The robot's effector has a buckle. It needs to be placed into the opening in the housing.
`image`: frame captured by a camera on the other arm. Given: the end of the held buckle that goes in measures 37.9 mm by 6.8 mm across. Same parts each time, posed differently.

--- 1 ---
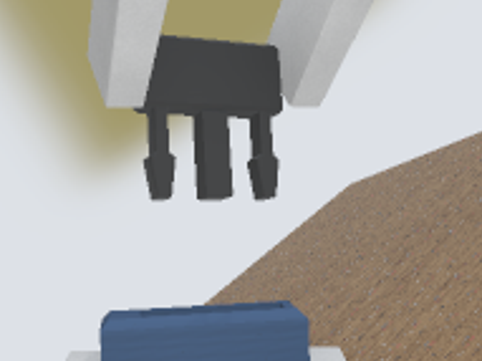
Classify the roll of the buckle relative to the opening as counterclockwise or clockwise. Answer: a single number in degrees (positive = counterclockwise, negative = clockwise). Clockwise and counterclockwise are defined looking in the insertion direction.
17
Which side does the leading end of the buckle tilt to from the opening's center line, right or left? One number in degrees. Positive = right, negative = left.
1
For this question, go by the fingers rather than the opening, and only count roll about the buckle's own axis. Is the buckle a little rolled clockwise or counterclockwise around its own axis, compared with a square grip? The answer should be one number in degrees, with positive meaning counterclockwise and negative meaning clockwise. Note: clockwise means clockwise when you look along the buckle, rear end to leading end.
0
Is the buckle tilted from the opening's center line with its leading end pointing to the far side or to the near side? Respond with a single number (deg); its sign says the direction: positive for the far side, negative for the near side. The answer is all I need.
-9
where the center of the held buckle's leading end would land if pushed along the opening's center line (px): [219, 310]
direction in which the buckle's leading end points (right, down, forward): [0.05, 0.99, -0.12]

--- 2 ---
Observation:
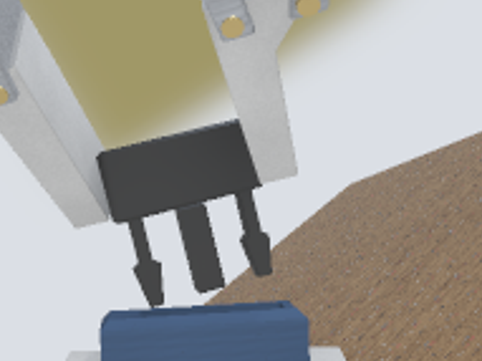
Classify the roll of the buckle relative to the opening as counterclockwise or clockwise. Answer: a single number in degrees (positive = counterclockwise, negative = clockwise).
4
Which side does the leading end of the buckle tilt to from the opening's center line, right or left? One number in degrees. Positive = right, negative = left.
12
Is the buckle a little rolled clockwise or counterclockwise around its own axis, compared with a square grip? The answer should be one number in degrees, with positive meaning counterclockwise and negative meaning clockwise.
19
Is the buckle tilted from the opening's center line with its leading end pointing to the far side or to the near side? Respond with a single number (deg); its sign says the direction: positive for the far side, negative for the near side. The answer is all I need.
1
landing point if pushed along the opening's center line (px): [211, 309]
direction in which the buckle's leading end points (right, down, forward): [0.24, 0.97, 0.05]

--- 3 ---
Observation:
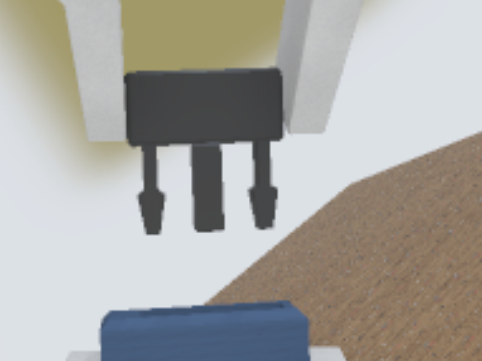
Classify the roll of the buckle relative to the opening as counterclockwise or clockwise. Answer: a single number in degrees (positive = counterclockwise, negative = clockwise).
0
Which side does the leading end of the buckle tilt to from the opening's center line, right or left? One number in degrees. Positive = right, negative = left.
0
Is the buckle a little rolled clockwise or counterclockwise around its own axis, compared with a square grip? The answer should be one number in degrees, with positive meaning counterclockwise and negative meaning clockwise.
0
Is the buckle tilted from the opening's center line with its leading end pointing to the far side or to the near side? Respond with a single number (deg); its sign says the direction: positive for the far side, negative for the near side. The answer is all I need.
0
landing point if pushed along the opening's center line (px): [212, 309]
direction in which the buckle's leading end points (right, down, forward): [0.04, 1.00, 0.04]
